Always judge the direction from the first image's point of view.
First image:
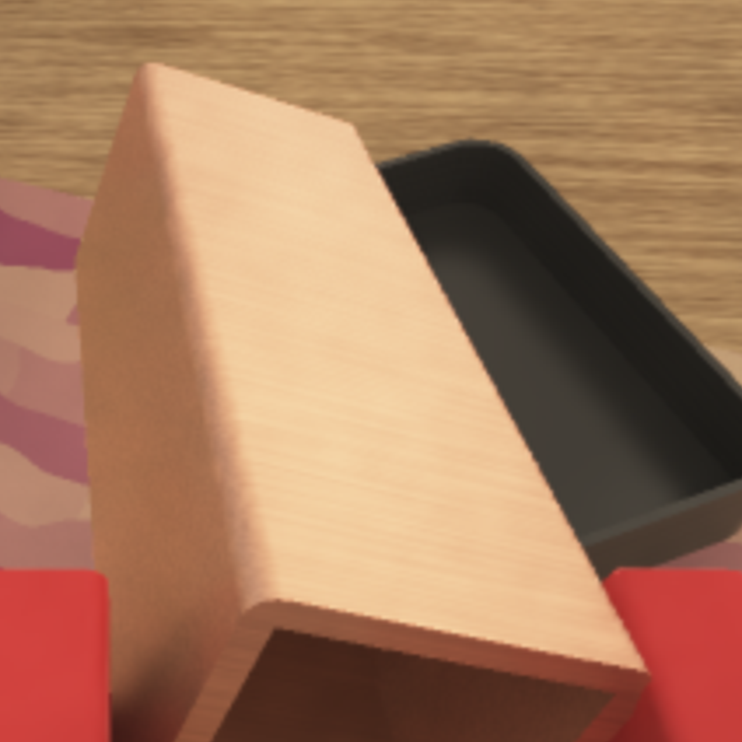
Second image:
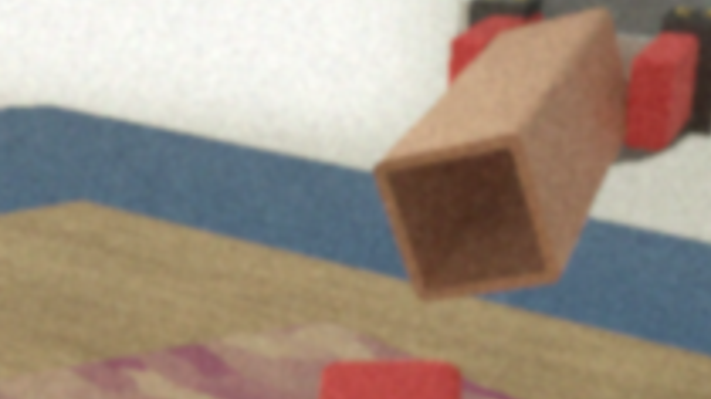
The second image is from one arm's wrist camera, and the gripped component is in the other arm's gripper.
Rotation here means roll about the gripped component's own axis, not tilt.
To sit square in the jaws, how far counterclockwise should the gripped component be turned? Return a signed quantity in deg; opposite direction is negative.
18.2

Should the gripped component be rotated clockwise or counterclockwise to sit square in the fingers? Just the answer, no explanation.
Counterclockwise

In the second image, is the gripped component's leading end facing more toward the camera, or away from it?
Toward
